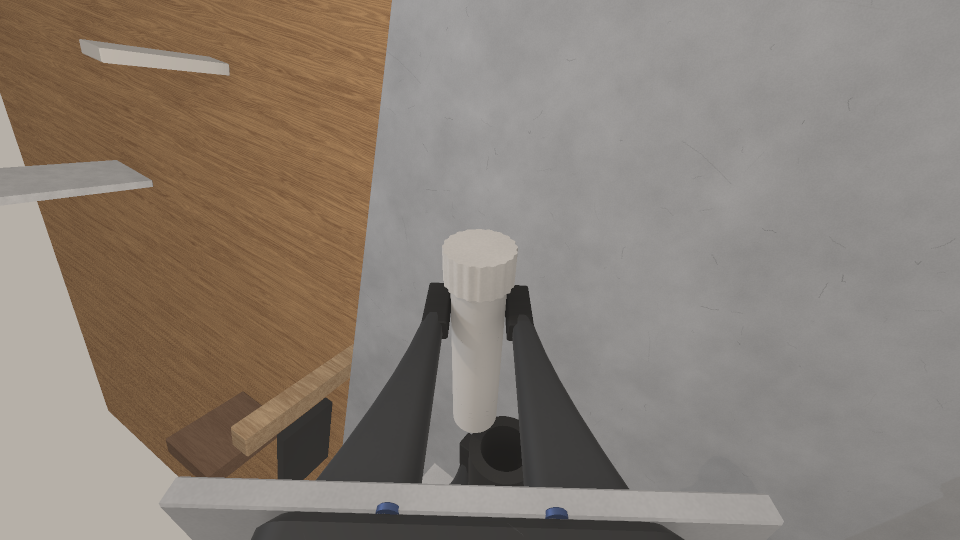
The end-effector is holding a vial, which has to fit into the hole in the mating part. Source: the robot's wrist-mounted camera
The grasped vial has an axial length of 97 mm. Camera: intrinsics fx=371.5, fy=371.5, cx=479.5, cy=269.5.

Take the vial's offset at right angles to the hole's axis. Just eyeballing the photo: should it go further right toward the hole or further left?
It should go further right.

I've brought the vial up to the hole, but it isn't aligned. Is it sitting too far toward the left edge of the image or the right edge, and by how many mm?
The left edge, 16 mm

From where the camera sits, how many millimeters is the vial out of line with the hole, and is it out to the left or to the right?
16 mm, to the left

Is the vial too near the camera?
No
